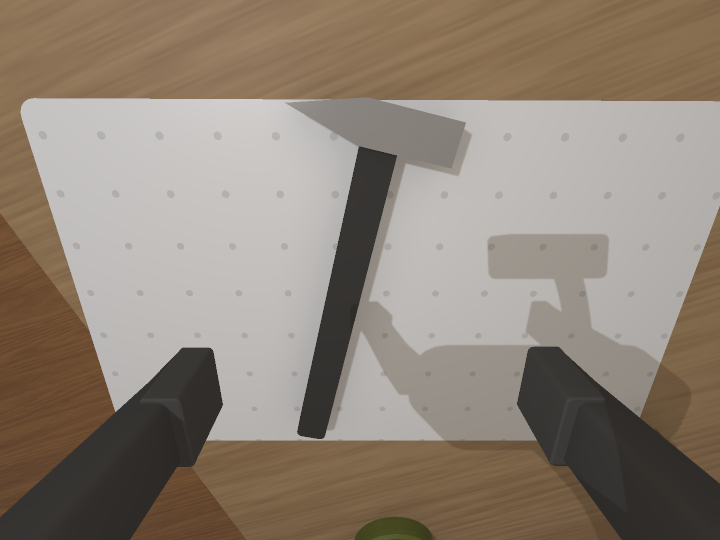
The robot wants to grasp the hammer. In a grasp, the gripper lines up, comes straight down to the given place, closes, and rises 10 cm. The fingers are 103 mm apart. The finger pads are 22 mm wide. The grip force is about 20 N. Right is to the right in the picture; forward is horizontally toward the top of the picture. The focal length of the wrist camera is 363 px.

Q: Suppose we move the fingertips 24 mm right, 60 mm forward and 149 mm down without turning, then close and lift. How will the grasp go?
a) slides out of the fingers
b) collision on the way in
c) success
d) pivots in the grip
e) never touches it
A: c
